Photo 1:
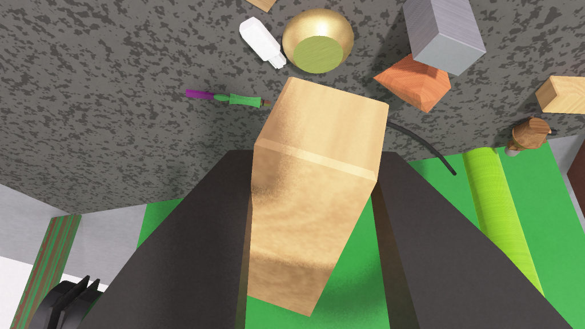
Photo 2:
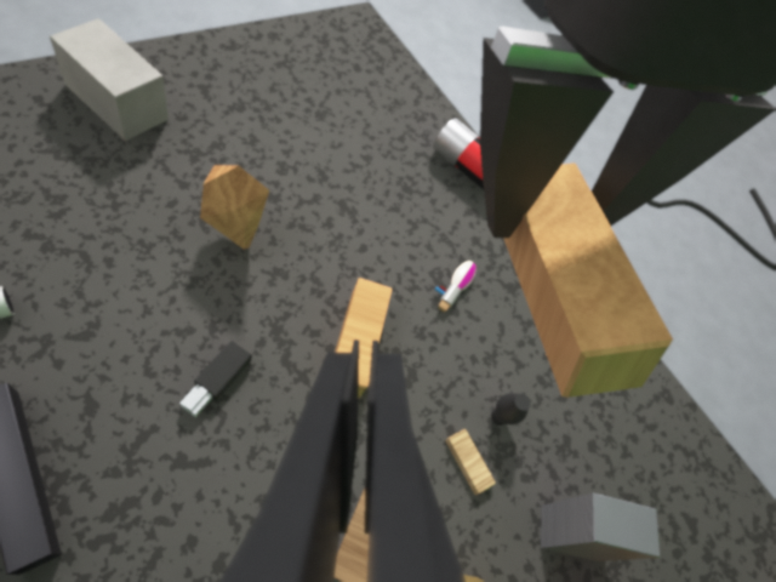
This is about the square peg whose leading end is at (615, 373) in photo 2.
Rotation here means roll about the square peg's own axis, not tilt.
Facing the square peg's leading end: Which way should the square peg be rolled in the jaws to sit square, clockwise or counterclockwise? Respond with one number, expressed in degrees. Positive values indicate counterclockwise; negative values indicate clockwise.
-16.2

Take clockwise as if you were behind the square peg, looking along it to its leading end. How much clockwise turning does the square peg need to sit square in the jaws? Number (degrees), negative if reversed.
-16.2

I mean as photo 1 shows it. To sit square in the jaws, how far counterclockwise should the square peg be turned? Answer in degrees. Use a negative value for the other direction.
16.2
